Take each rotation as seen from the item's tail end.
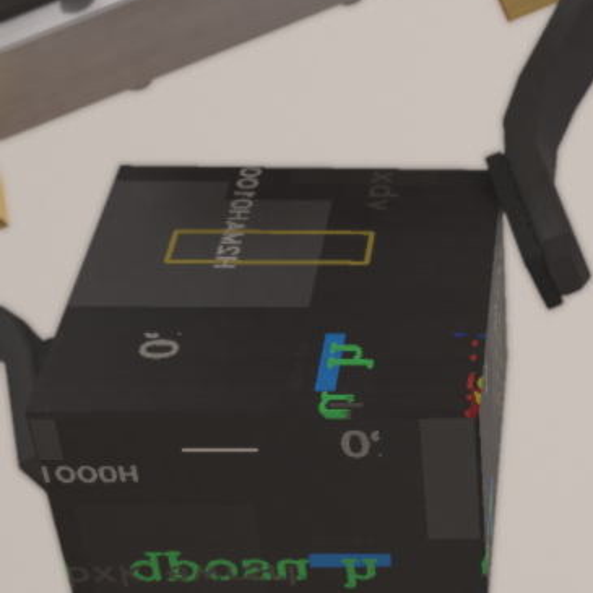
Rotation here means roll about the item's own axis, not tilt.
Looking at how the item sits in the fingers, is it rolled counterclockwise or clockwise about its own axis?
Counterclockwise
